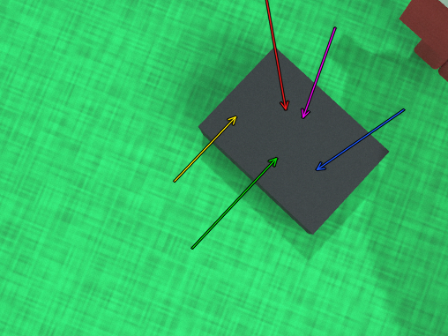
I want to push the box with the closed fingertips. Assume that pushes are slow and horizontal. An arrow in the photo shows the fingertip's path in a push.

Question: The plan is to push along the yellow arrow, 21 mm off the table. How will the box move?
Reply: It slides, and turns clockwise by about 20° (seen from above).
